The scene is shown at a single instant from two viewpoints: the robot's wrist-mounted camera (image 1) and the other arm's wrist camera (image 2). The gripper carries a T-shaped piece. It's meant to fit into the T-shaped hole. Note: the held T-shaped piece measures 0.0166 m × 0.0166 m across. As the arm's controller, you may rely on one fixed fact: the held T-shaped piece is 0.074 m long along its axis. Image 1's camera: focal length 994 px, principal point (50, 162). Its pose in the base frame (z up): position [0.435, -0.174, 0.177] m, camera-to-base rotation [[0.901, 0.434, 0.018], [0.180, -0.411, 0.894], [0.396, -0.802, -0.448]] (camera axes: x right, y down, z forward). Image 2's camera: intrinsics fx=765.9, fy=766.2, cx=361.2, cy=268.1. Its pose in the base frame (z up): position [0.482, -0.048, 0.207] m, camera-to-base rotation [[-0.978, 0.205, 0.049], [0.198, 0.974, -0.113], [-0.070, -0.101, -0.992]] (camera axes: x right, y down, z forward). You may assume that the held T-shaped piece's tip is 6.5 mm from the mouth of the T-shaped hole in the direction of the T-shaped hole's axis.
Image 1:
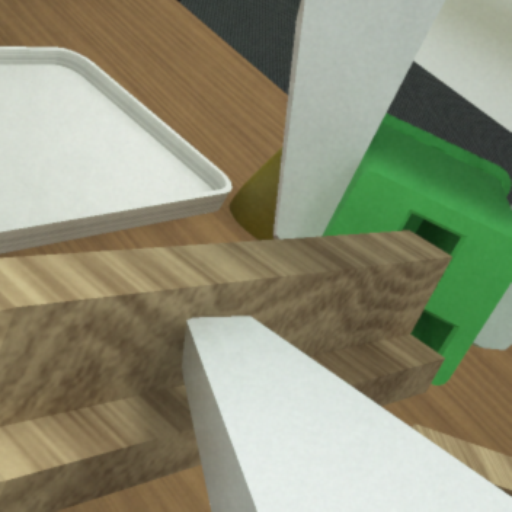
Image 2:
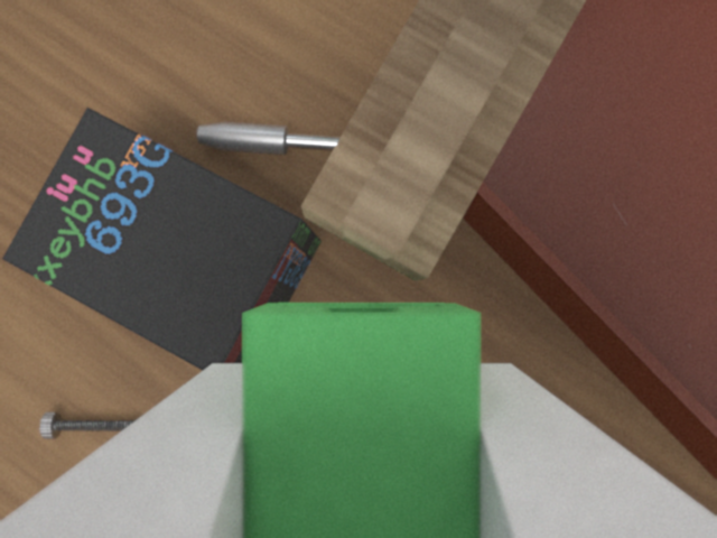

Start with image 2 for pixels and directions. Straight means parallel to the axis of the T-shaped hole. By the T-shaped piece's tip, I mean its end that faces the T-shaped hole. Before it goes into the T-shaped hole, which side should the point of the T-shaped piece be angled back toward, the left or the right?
It should be angled back toward the right.
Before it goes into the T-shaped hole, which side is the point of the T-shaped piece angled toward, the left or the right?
It's angled toward the left.
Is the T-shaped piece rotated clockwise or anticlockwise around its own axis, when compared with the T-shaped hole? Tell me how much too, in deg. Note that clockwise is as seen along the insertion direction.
Anticlockwise, 2 deg
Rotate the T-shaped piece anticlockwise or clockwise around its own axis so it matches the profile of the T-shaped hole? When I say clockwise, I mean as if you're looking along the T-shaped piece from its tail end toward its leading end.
Clockwise
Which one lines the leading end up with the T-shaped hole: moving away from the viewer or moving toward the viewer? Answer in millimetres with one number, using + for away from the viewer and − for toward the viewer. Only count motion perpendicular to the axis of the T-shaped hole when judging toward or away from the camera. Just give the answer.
-0.3
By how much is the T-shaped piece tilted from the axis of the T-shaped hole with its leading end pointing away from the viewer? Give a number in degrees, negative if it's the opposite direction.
-1
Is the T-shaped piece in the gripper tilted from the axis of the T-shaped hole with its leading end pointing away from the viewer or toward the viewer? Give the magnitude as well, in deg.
Toward, 1 deg
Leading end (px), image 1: (403, 298)
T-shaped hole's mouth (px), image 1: (404, 280)
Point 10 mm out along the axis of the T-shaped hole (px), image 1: (405, 307)
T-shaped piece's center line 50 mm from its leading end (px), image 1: (153, 341)
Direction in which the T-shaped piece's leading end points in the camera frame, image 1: [0.71, 0.02, 0.70]
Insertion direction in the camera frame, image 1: [0.32, -0.23, 0.92]
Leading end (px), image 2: (361, 248)
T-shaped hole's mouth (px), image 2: (361, 307)
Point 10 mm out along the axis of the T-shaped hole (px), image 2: (361, 216)
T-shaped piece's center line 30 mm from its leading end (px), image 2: (497, 12)
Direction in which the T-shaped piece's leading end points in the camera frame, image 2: [-0.50, 0.87, -0.01]
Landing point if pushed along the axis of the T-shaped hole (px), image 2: (361, 307)
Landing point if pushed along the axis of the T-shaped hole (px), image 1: (403, 281)
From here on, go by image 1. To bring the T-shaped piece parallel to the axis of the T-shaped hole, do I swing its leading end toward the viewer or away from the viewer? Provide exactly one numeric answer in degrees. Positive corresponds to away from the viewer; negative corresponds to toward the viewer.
-15
